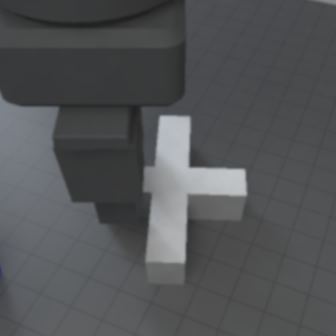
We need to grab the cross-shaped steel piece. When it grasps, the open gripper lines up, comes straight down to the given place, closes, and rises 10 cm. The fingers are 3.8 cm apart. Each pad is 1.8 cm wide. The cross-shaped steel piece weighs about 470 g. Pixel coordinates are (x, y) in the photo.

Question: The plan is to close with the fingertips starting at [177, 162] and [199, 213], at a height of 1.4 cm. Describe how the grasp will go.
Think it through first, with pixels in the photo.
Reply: Way in: a finger hits the cross-shaped steel piece at [157, 145].
Answer: A finger hits the cross-shaped steel piece on the way in.
